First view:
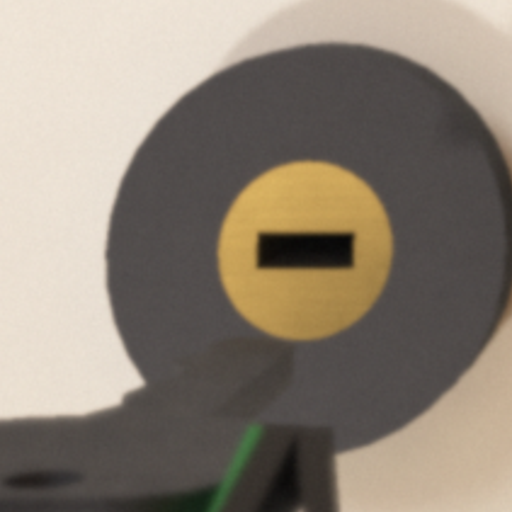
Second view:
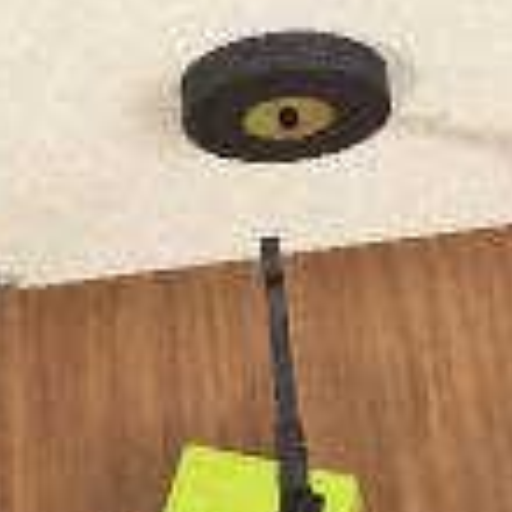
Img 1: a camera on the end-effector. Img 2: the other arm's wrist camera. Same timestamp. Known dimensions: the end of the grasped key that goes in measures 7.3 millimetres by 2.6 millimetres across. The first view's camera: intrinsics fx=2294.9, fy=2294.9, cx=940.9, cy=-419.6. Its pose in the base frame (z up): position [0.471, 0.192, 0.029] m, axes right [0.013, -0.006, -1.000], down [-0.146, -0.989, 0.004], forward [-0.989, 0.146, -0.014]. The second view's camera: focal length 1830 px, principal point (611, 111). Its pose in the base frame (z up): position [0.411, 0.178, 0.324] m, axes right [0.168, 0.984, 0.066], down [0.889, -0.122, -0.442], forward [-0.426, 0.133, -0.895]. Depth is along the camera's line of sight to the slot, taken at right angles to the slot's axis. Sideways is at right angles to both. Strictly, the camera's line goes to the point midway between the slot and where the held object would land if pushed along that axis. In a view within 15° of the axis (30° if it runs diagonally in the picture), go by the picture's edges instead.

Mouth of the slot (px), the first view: (305, 250)
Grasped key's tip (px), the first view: (249, 356)
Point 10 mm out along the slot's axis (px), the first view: (269, 269)
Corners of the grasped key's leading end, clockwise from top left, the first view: (233, 337), (266, 337), (264, 375), (231, 375)
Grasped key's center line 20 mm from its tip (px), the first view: (170, 417)
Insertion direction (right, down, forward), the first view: [-0.01, 0.15, 0.99]
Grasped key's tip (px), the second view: (269, 239)
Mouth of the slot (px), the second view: (288, 118)
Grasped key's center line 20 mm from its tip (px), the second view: (283, 371)
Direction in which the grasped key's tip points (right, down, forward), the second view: [-0.17, -0.91, 0.38]
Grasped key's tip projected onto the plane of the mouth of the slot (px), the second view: (258, 125)
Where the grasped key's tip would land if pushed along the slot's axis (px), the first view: (317, 311)
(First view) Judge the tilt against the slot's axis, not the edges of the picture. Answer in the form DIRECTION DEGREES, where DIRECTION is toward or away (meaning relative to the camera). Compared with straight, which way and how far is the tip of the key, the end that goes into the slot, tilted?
away 2.5
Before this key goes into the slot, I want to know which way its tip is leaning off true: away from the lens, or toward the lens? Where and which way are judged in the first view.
Away from the lens
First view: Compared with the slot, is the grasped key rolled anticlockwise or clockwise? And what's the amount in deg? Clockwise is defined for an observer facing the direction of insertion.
Clockwise, 1.1°
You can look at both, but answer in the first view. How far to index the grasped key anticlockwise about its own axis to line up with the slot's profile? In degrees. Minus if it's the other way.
+1.1
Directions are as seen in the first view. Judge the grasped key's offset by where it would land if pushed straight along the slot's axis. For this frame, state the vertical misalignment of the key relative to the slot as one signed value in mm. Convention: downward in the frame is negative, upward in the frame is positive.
-4.4 mm
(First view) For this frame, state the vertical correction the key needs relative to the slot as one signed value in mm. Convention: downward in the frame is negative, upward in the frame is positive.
+4.4 mm
